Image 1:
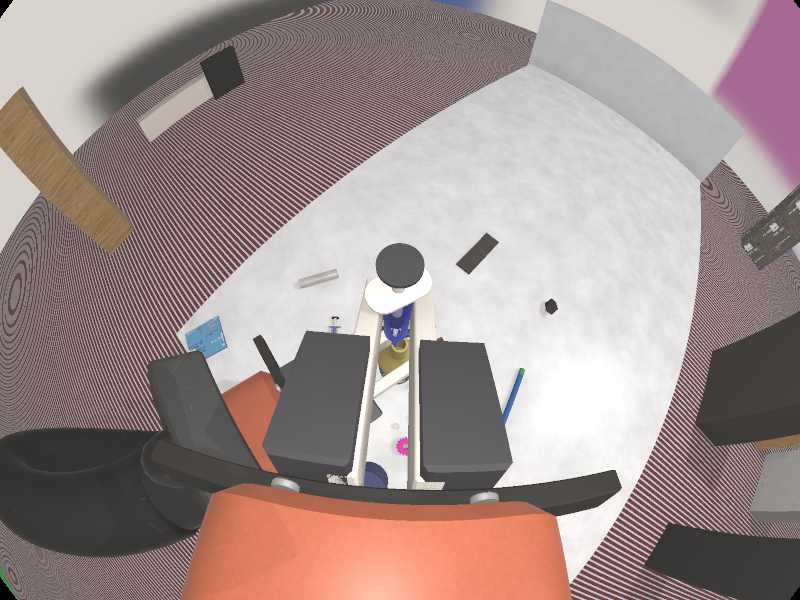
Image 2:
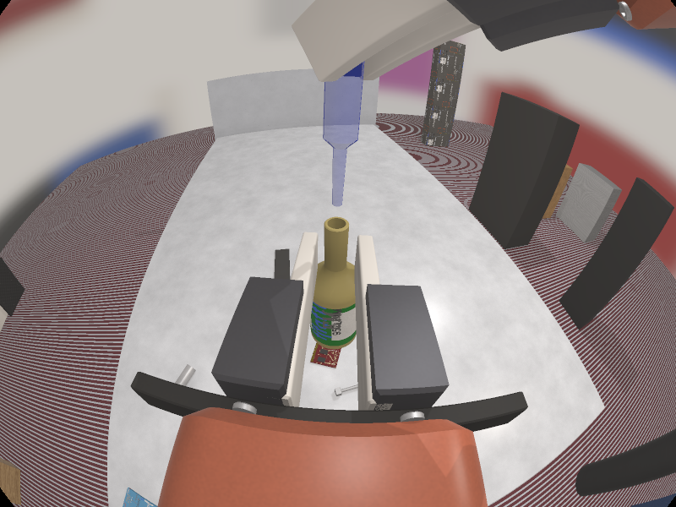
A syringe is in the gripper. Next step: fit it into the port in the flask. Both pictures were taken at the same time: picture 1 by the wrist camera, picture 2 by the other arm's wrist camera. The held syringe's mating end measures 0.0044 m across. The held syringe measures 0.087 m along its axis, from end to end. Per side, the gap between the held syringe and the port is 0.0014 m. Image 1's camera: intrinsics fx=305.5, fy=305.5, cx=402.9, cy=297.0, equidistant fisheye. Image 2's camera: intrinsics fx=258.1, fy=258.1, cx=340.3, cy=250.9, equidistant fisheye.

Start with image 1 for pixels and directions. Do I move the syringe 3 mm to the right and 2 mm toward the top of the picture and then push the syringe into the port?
Yes. It's already straight, so go ahead.
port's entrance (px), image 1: (399, 344)
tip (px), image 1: (394, 342)
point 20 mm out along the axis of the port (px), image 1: (400, 334)
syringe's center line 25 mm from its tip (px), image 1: (395, 329)
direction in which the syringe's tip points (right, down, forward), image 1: [-0.04, 0.37, 0.93]
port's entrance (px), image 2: (336, 223)
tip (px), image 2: (337, 203)
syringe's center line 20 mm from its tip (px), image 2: (339, 149)
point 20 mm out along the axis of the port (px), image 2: (338, 175)
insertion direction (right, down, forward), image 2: [-0.03, 0.75, 0.66]
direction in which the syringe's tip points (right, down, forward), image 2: [-0.05, 0.73, 0.68]
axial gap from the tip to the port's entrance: 11 mm
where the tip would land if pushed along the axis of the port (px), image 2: (336, 228)
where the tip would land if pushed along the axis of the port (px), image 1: (394, 347)
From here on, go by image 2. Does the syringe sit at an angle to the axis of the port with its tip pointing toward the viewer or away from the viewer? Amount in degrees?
1 degree away
